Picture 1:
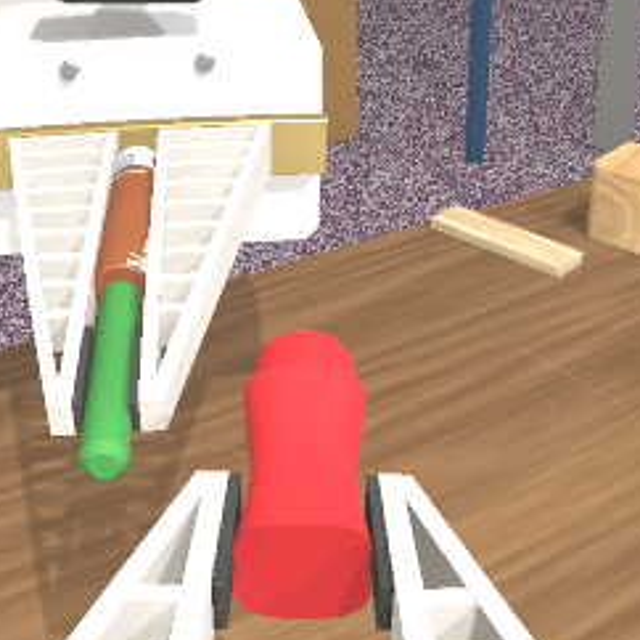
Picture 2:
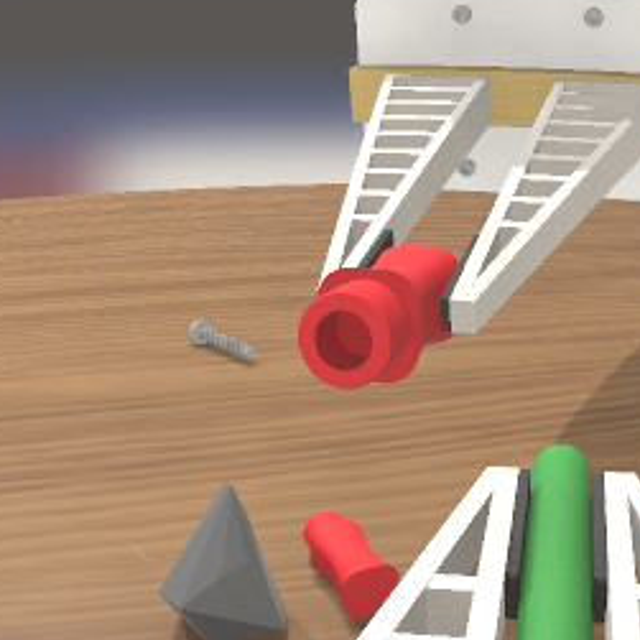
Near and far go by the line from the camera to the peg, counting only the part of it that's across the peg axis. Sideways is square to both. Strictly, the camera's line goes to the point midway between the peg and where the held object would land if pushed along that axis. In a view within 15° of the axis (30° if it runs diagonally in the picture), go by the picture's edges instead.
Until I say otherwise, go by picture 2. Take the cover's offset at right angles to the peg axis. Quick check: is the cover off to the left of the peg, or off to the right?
It's off to the left.

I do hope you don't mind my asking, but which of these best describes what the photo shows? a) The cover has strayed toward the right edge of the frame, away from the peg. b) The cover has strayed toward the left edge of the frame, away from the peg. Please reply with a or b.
b

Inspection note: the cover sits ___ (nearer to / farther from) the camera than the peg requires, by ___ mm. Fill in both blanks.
Nearer to, 6.5 mm

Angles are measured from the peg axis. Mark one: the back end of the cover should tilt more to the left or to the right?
left

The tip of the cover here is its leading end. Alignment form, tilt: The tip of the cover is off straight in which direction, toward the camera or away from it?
The tip is off straight by 4° toward the camera.

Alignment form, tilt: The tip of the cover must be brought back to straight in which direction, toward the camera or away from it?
The tip must be brought back 4° away from the camera.

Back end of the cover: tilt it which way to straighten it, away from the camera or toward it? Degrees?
Toward the camera, 4°
